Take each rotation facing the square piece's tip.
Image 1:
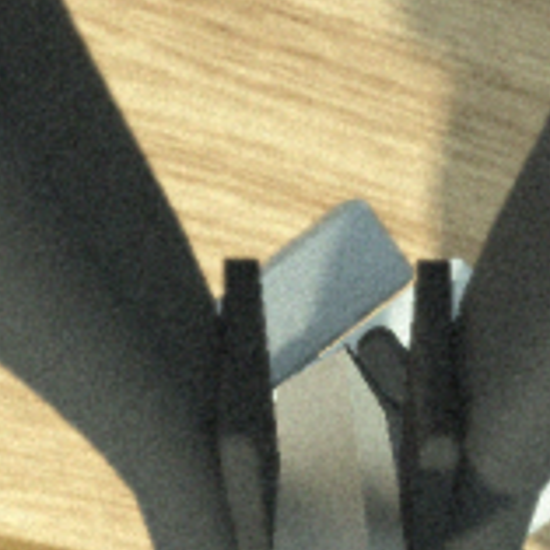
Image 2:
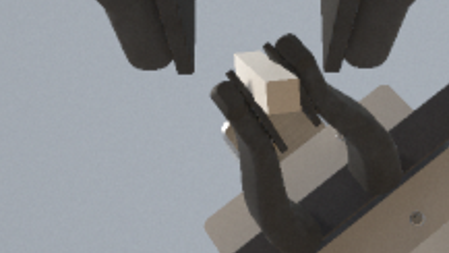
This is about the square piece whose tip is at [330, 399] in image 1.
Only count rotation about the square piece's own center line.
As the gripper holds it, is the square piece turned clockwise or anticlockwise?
Clockwise

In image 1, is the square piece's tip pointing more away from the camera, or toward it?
Away
